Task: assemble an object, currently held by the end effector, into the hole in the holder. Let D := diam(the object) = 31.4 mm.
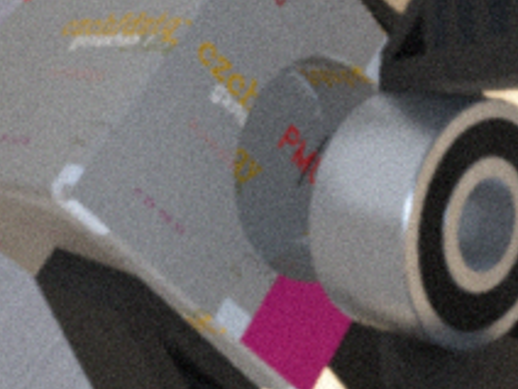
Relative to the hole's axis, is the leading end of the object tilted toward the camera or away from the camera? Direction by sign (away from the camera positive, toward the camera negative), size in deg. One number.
-1

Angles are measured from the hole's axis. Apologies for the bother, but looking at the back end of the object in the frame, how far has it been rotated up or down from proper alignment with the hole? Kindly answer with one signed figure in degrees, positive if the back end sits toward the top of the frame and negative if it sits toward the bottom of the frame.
-3°
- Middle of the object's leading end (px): x=394, y=206
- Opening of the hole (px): x=323, y=168
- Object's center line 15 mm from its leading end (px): x=485, y=224
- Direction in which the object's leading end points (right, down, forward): [-0.76, -0.09, 0.65]
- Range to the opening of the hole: 15.3 cm
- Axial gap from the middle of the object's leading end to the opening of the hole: 14.1 mm
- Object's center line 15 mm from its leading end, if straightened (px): x=484, y=218
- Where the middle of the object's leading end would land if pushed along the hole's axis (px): x=321, y=196
